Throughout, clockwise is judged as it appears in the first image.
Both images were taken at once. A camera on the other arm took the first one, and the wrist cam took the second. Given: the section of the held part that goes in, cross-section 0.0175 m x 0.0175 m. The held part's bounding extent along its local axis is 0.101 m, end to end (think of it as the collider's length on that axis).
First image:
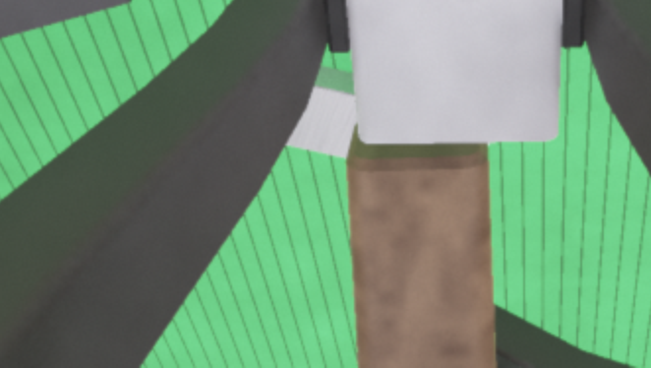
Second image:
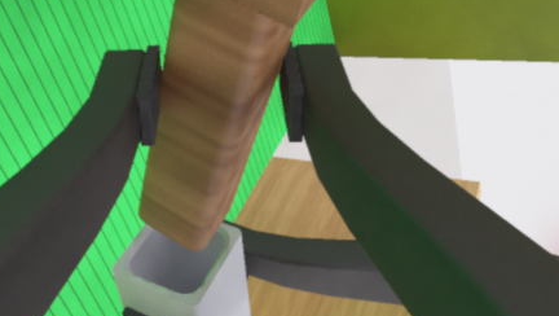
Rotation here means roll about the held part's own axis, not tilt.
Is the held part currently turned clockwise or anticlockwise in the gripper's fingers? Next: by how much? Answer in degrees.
29.4° anticlockwise

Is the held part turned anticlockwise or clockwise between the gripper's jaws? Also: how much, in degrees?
29.4° anticlockwise
